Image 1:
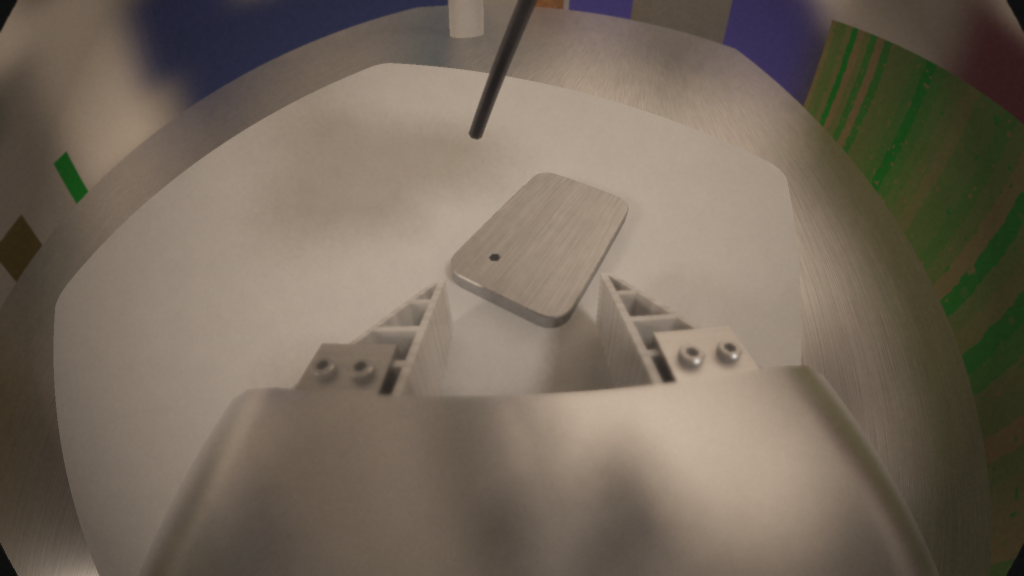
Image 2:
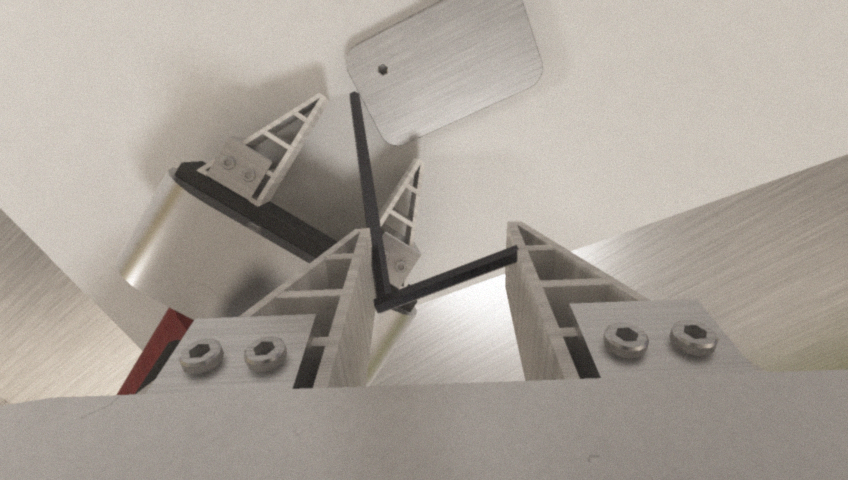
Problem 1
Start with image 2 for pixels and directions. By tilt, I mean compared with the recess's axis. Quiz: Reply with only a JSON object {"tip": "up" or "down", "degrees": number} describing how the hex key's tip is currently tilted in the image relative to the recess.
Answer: {"tip": "up", "degrees": 17.0}
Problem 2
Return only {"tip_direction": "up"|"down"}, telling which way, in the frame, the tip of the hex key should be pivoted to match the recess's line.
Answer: {"tip_direction": "down"}
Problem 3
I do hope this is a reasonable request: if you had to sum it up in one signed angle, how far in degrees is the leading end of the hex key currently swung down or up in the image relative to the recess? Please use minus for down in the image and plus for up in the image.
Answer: +17.0°
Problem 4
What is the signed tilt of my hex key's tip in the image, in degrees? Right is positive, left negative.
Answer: -10.7°
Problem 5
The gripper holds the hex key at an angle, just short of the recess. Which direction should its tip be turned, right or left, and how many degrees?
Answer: Right, 10.7 degrees
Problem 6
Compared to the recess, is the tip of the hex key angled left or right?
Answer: Left.
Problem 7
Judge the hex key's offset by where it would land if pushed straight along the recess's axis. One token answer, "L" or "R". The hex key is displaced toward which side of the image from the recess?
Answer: L
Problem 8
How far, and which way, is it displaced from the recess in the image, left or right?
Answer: 5 mm left
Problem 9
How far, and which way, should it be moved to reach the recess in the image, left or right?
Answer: 5 mm right
